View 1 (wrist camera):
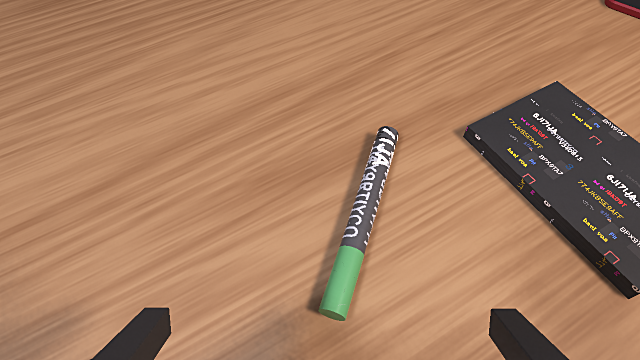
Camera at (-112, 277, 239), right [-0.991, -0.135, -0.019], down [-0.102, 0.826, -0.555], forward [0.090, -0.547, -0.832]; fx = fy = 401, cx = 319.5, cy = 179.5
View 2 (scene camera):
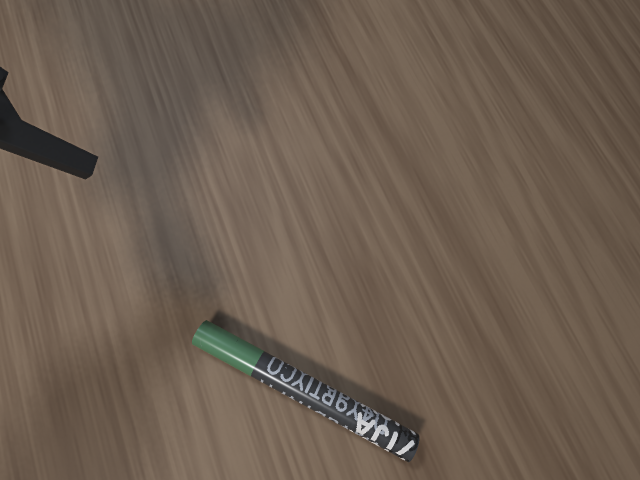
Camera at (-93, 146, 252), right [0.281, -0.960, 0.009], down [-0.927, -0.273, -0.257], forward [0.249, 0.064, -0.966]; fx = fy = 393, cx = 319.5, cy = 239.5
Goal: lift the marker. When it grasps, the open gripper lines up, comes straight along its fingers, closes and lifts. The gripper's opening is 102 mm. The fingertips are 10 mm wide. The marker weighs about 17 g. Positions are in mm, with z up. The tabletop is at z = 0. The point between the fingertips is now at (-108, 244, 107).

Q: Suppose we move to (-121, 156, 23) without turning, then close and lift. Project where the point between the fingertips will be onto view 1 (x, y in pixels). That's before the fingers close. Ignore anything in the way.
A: (368, 213)

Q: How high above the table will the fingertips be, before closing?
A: 23 mm

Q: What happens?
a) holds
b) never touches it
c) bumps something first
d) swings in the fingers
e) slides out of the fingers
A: b
